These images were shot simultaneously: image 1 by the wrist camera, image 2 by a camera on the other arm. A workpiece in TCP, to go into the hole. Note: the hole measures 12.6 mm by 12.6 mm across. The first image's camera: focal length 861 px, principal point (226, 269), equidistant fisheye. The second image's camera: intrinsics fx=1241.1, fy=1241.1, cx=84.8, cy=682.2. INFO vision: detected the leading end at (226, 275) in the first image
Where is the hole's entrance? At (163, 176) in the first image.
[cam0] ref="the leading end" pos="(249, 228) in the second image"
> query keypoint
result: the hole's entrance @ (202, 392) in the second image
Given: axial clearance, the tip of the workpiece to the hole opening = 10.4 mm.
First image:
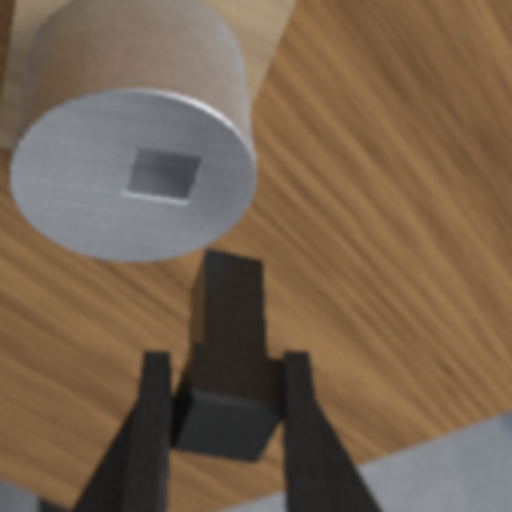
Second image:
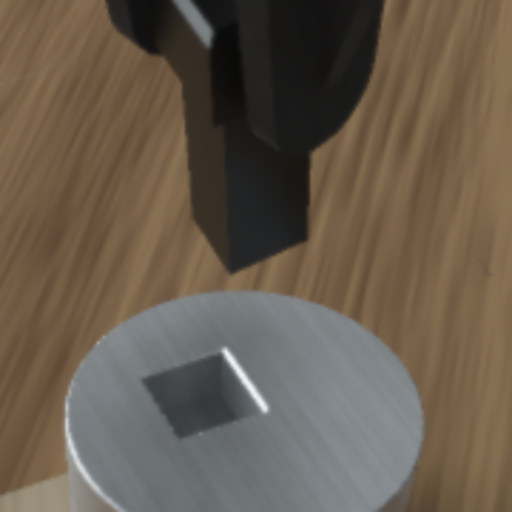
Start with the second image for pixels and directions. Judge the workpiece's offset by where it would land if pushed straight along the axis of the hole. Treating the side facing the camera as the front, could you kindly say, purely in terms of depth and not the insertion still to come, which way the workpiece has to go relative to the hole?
Toward the front

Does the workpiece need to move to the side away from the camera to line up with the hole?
No

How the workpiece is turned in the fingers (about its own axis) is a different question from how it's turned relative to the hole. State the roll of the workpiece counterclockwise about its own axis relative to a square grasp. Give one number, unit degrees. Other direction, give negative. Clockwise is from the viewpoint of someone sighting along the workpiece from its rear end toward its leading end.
-16

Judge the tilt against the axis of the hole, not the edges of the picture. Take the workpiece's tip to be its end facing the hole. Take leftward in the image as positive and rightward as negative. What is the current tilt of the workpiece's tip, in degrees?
-5°

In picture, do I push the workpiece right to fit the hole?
No

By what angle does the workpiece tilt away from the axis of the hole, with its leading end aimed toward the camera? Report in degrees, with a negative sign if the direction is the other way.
-10

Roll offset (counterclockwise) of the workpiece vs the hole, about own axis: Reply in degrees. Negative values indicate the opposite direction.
0
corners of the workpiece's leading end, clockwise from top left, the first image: (205, 247), (263, 259), (246, 301), (190, 289)
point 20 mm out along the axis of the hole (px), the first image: (164, 257)
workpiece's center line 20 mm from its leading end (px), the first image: (226, 347)
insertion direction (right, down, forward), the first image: [-0.06, -0.79, 0.61]
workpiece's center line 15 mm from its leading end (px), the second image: (247, 144)
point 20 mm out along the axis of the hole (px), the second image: (210, 272)
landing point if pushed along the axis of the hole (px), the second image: (243, 289)
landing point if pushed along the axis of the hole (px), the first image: (223, 235)

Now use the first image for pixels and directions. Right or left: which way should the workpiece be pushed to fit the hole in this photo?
It should be pushed to the left.

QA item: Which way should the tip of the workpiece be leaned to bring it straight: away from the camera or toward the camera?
The tip should be leaned 11° toward the camera.

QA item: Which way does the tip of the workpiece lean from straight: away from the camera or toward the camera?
The tip leans 11° away from the camera.
